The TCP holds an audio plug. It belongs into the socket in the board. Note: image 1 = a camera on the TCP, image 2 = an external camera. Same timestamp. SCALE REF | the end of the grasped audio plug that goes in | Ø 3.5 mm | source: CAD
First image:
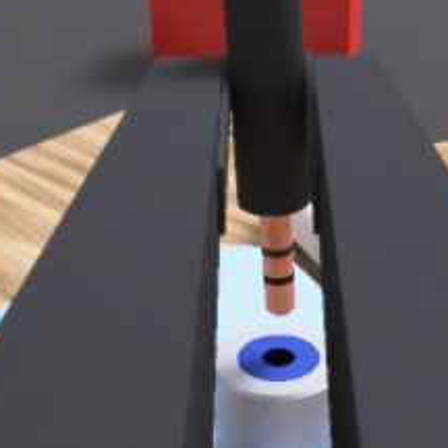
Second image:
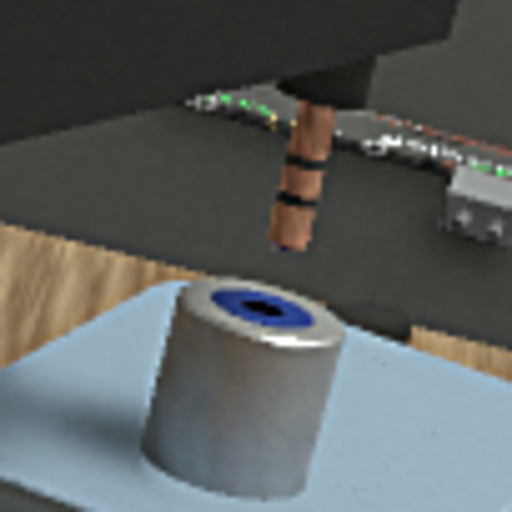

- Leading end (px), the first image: (280, 310)
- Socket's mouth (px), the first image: (278, 357)
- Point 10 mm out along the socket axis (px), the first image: (277, 281)
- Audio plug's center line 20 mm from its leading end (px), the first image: (271, 150)
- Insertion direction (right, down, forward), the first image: [0.02, 0.92, 0.39]
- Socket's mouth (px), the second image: (262, 308)
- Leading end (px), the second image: (285, 247)
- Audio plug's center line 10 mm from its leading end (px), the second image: (310, 140)
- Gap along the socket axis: 6.0 mm
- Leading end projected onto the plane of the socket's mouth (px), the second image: (269, 310)
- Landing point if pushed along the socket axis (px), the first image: (281, 355)
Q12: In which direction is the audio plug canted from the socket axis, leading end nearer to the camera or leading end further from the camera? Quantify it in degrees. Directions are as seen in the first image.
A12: 1° nearer
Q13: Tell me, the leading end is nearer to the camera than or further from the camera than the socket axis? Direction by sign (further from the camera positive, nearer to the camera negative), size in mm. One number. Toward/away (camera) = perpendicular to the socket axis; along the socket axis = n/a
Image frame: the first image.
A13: 0.5
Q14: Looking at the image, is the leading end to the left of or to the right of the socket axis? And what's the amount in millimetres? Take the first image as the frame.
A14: 0.3 mm right
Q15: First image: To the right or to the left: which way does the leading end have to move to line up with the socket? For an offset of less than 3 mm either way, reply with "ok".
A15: ok
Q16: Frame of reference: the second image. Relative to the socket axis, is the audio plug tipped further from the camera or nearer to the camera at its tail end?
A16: Further
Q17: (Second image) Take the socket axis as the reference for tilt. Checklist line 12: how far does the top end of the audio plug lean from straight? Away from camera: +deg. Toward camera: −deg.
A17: 2°
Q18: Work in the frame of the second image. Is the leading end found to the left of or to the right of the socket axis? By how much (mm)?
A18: 0.6 mm right
